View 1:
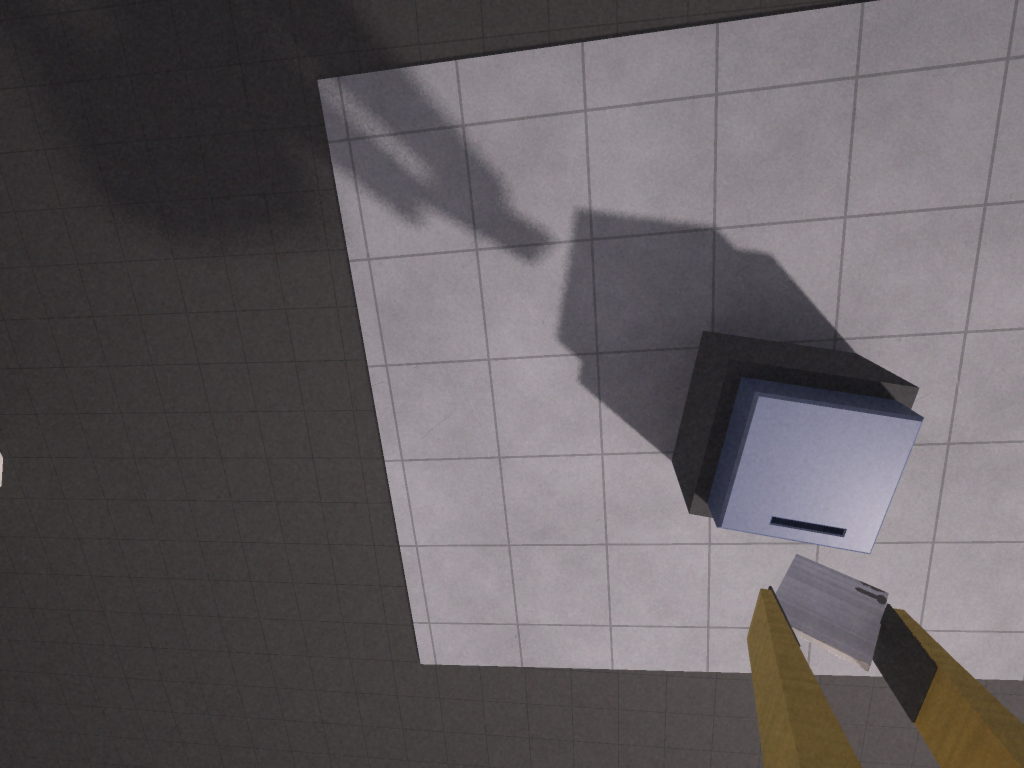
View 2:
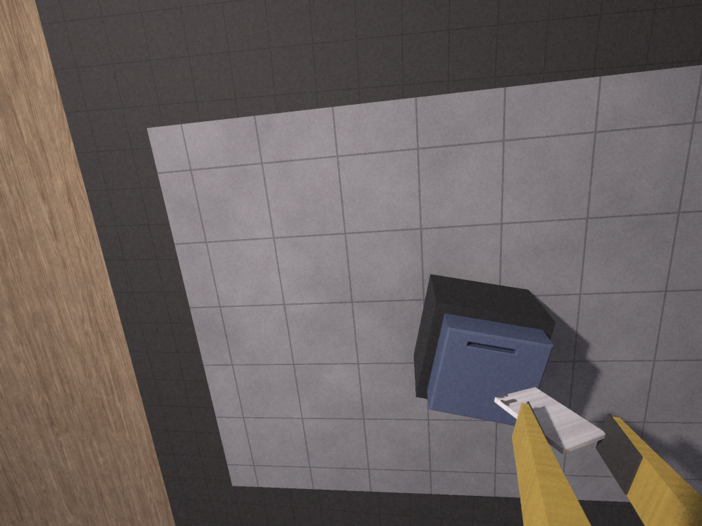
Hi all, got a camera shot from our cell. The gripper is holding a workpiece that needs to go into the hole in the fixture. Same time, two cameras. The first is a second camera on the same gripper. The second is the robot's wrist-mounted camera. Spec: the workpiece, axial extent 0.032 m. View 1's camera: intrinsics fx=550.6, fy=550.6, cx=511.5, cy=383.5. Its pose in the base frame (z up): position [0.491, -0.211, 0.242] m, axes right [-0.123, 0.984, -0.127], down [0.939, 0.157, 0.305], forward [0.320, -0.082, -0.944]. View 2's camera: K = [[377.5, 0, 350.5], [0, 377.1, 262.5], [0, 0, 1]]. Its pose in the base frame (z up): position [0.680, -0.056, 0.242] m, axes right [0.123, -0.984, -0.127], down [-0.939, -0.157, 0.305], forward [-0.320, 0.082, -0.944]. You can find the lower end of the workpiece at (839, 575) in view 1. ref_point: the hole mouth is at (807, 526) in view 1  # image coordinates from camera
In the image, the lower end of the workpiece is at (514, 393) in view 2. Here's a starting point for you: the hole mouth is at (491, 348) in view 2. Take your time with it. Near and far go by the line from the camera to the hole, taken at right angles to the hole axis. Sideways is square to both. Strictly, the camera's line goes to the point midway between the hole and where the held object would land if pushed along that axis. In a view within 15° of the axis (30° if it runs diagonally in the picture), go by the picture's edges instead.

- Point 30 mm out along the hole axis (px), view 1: (846, 582)
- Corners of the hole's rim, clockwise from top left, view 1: (772, 517), (845, 529), (843, 535), (770, 523)
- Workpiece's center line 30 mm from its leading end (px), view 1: (816, 636)
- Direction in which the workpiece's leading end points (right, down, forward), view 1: [0.63, -0.26, 0.73]
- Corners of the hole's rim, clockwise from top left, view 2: (468, 342), (516, 350), (515, 354), (467, 346)
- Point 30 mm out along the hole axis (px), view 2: (507, 384)
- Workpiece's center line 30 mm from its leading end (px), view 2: (580, 440)
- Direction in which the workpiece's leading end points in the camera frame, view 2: [-0.42, -0.26, 0.87]
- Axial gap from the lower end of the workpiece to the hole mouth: 32 mm
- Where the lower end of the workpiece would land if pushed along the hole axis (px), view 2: (497, 354)
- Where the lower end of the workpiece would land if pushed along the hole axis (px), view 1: (799, 517)
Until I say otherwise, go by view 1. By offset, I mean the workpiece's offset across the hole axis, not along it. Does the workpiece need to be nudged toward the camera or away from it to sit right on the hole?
Away from it
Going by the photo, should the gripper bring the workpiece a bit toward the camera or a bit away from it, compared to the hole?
A bit away from the camera, 5 mm.
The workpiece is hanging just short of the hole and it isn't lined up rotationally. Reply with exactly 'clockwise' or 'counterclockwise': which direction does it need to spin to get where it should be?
clockwise
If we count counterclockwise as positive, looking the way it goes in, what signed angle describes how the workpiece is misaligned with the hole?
2°
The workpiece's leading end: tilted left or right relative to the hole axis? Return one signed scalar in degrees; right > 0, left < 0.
26
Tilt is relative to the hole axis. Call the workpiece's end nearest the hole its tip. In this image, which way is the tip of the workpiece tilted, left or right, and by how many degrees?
Right, 26 degrees
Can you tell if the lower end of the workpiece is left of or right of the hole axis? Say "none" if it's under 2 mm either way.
none
